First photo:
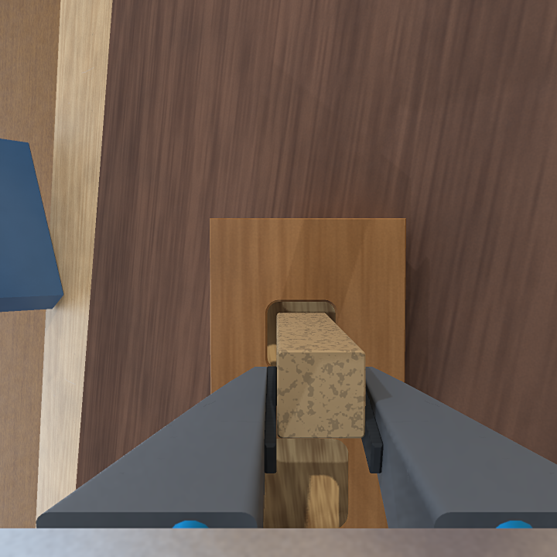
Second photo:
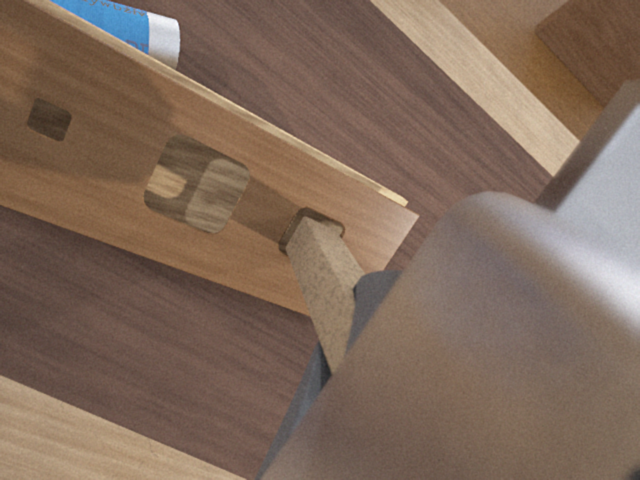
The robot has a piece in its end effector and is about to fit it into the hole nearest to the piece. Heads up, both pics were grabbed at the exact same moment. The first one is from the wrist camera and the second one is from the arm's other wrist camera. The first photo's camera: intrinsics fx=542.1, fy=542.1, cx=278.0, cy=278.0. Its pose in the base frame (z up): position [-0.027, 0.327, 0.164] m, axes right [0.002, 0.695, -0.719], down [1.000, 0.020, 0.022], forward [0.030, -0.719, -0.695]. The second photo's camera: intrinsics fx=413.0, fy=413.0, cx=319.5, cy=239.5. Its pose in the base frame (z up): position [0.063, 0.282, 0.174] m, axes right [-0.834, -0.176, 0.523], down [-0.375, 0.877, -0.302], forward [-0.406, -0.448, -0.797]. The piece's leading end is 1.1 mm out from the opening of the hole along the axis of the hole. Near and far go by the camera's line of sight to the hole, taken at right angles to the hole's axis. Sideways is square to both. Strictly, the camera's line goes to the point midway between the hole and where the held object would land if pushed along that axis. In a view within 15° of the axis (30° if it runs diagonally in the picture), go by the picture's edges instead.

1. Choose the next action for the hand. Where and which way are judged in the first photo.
It's lined up and straight, so slide it straight in.
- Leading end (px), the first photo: (301, 337)
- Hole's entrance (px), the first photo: (301, 335)
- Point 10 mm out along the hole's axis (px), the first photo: (302, 340)
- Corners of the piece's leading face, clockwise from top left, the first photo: (276, 312), (326, 312), (326, 362), (276, 362)
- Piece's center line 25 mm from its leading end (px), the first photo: (305, 349)
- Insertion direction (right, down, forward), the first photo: [0.00, -0.03, 1.00]
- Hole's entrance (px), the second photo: (311, 239)
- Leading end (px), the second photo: (311, 239)
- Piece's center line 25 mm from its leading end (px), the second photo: (326, 269)
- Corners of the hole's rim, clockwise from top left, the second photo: (301, 205), (347, 227), (320, 270), (275, 251)
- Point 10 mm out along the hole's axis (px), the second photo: (316, 249)
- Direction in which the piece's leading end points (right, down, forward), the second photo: [-0.24, -0.43, 0.87]
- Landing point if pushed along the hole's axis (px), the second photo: (310, 238)
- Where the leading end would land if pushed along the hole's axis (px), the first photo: (301, 337)
